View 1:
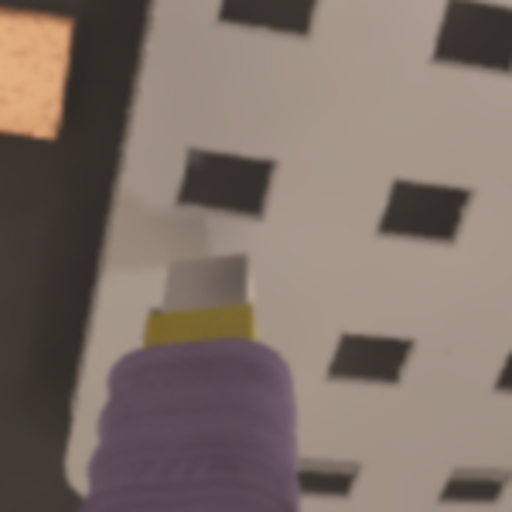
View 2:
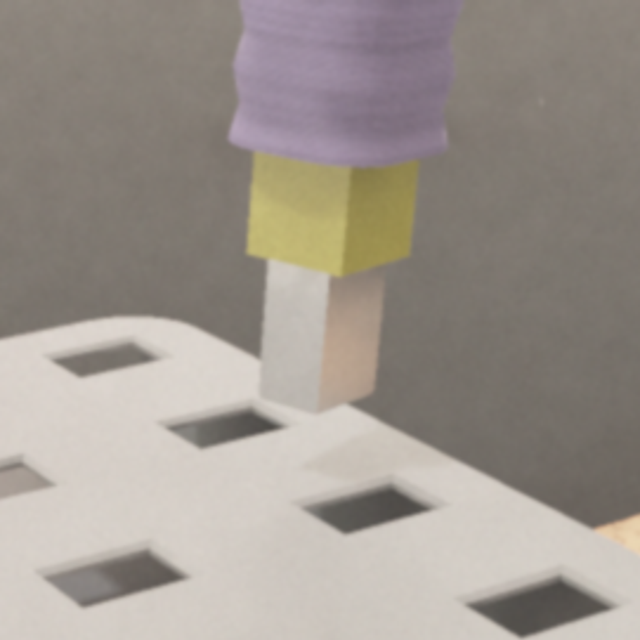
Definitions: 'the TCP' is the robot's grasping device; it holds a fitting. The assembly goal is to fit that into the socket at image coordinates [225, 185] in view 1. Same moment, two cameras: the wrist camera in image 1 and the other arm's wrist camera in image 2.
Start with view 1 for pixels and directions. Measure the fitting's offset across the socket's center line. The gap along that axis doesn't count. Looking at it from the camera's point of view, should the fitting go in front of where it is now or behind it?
front
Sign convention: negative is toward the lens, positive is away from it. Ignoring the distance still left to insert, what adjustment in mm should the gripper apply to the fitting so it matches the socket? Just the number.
-11.5
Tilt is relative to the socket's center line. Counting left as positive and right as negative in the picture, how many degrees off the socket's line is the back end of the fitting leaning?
5°
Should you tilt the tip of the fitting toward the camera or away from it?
toward
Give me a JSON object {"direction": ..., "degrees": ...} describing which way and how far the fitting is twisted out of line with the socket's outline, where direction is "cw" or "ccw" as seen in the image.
{"direction": "ccw", "degrees": 21}
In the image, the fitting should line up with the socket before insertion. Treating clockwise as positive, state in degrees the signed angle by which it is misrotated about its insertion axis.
-21°
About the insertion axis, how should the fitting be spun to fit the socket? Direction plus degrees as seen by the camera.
CW 21°
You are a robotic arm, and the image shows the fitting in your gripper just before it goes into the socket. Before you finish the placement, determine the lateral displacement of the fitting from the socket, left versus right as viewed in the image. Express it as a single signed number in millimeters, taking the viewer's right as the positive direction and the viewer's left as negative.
-3.9 mm
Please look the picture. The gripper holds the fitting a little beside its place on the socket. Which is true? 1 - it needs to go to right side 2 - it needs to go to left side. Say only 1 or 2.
1
